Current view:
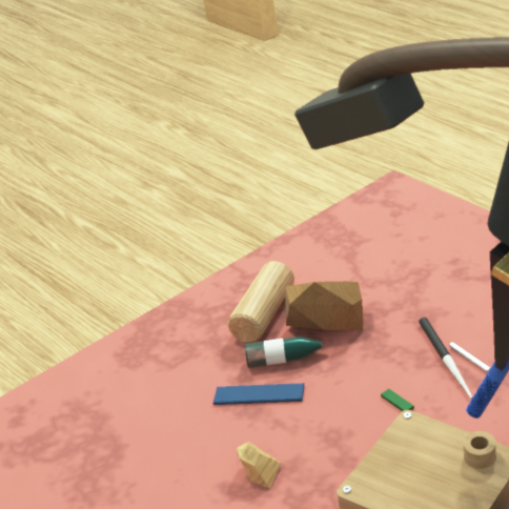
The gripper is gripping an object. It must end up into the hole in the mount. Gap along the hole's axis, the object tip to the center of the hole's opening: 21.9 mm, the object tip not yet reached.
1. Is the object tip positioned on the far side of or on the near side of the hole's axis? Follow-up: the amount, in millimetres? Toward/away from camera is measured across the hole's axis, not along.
far side, 2.2 mm
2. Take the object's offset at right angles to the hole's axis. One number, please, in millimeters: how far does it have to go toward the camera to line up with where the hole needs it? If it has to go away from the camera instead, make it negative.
+2.2 mm
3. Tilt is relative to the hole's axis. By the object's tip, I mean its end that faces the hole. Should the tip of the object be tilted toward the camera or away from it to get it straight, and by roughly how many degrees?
Away from the camera, 4.3°
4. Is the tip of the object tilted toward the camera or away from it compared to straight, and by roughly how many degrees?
Toward the camera, 4.3°
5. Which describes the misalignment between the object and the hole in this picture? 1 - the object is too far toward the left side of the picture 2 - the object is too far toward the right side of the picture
1
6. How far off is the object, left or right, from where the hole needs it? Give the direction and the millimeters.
3.1 mm left
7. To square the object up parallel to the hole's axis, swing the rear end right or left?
left
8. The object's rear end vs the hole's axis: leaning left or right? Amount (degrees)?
right, 27.1°
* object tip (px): (473, 412)
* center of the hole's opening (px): (479, 442)
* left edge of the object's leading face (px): (465, 409)
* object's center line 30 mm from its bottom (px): (496, 374)
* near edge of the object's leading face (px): (473, 418)
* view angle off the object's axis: 55.7°
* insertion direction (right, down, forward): [0.05, 0.83, 0.55]
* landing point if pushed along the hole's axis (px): (474, 440)
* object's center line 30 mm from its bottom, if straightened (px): (471, 373)
